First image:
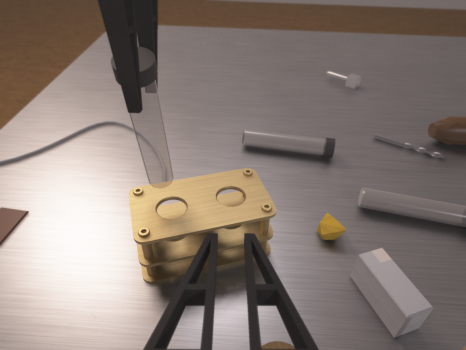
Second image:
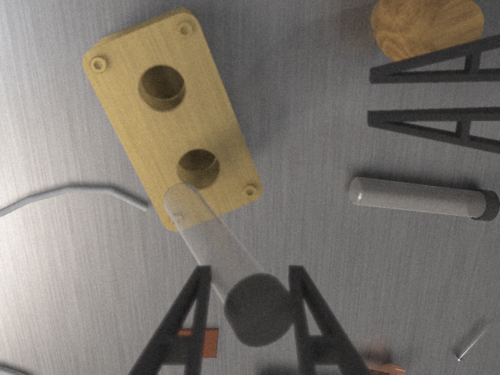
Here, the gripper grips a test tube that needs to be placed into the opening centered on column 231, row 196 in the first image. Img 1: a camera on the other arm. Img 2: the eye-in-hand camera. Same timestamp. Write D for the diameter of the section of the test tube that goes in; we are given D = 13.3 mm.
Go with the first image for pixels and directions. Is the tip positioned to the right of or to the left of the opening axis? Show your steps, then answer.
Tip at x=161, y=179, opening at x=231, y=196
Gap along the axis ≈ 13.1 mm
Pushed straight in, it lands at x=163, y=197
Its miss has a component of 67.3 px left
Scale that way ≈ 1.78 px/mm
Offset = 67.3 / 1.78 = 37.8 mm
So: Left
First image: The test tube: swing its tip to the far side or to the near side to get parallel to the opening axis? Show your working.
If it were straight, the test tube would be seen about 51° from end-on
It's seen about 37° from end-on
Its tail end leans 51 - 37 = 14° to the near side, so its tip points to the far side
So: Near side
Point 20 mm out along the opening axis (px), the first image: x=231, y=168
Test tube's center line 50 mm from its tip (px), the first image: x=144, y=109
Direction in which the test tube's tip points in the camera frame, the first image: [-0.02, 0.59, 0.80]
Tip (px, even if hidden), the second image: x=180, y=198
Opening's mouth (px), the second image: x=162, y=88
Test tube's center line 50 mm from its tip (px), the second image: x=229, y=266
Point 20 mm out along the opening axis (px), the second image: x=162, y=101
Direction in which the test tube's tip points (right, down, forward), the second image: [-0.39, -0.35, 0.85]
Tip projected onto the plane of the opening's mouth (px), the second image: x=180, y=184
